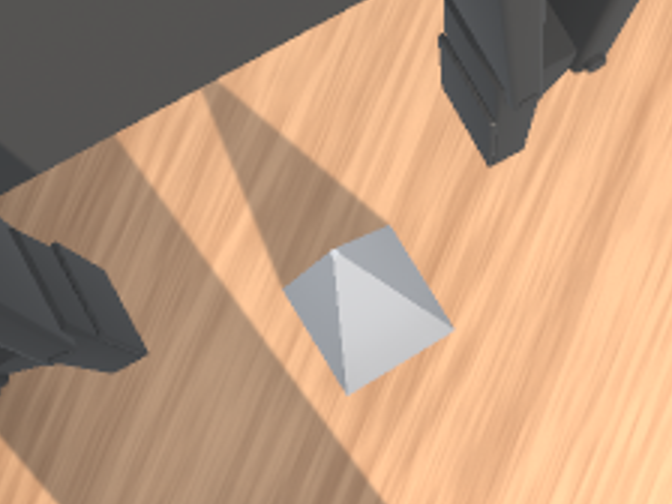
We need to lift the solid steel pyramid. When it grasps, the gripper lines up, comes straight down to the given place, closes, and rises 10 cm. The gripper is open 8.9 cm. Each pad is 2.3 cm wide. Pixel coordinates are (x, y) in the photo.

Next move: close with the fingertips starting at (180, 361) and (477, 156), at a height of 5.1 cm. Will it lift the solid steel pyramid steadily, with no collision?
Yes
